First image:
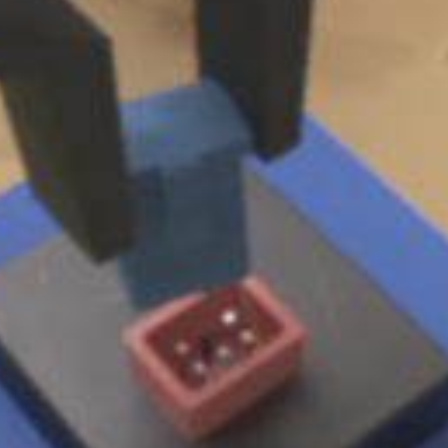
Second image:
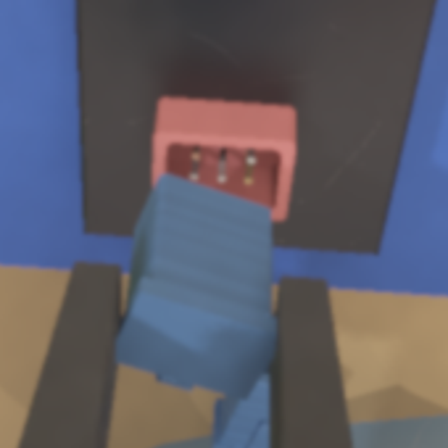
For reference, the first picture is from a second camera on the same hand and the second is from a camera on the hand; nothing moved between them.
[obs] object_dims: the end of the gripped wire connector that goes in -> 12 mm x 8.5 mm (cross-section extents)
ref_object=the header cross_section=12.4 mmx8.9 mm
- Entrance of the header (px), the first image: [214, 333]
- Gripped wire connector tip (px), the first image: [180, 267]
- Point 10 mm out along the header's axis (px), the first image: [211, 272]
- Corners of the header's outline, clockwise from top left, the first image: [138, 336], [235, 274], [289, 329], [191, 395]
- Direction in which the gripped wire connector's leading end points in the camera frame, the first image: [0.04, 0.70, 0.71]
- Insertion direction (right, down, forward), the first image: [-0.01, 0.65, 0.76]
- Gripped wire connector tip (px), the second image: [202, 219]
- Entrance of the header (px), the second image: [221, 177]
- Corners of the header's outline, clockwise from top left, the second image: [165, 141], [283, 150], [275, 212], [163, 204]
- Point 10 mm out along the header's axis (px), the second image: [218, 242]
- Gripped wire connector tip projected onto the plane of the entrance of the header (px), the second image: [207, 158]
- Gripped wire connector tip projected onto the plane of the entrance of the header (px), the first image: [184, 325]

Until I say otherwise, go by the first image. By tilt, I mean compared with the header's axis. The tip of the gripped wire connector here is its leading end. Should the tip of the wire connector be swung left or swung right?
It should be swung left.

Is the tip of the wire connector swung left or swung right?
It's swung right.

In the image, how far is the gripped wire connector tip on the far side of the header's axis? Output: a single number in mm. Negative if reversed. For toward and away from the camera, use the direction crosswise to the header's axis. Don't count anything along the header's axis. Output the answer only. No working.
1.2

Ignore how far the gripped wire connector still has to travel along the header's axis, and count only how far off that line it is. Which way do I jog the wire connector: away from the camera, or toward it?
toward

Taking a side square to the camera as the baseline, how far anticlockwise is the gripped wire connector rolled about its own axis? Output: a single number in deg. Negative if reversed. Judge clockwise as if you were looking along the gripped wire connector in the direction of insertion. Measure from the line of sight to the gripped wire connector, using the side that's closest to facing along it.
12

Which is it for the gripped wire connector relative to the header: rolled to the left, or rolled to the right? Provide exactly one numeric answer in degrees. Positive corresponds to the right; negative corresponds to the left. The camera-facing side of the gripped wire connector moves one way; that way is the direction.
-18

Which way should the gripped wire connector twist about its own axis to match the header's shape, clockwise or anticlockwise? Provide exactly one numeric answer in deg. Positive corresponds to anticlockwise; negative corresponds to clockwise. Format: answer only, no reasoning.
18

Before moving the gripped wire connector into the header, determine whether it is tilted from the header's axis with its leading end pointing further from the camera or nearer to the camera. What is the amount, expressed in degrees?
4° nearer

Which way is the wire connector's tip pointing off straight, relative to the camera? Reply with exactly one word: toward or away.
toward

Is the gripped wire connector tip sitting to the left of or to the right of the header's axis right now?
Left

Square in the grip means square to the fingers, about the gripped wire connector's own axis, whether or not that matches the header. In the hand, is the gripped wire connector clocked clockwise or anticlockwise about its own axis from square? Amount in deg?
18° clockwise
